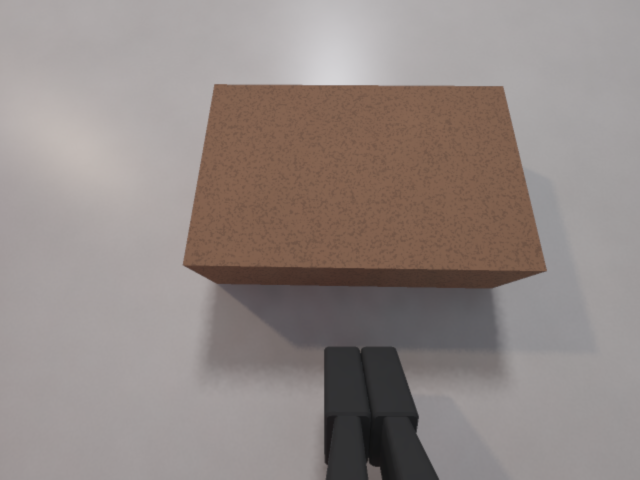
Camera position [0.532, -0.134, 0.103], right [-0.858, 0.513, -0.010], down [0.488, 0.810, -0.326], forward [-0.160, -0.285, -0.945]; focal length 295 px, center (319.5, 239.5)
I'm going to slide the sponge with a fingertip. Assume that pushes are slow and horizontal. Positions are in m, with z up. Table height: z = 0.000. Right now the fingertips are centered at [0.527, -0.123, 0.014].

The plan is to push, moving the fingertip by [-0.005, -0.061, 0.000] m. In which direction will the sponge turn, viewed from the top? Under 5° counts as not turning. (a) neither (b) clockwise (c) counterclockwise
b

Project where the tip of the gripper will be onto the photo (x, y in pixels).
[272, 193]

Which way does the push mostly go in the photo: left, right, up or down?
up

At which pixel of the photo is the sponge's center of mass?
[355, 188]

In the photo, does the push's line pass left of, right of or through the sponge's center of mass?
Left of it

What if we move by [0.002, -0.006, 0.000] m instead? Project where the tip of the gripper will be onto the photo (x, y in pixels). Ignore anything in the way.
[340, 352]
